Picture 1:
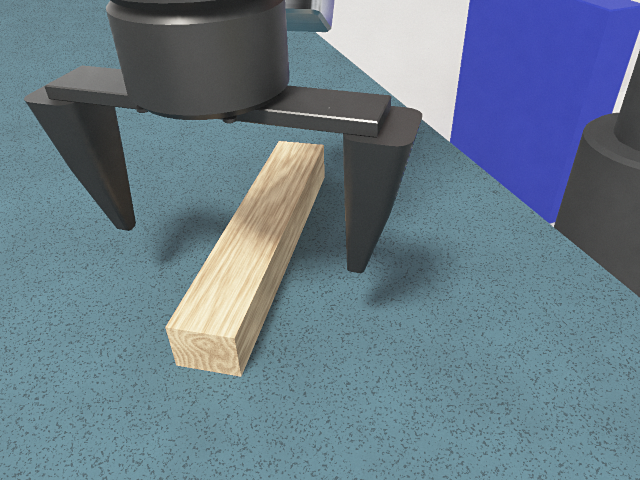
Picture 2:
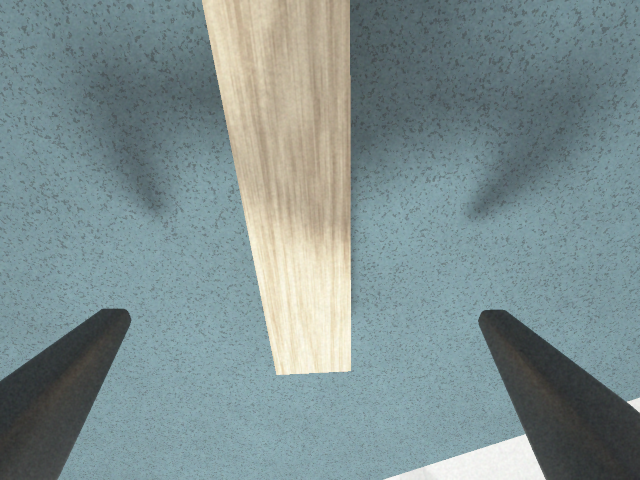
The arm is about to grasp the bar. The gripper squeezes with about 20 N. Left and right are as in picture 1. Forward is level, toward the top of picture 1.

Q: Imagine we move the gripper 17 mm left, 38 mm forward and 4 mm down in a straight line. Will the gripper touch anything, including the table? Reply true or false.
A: false
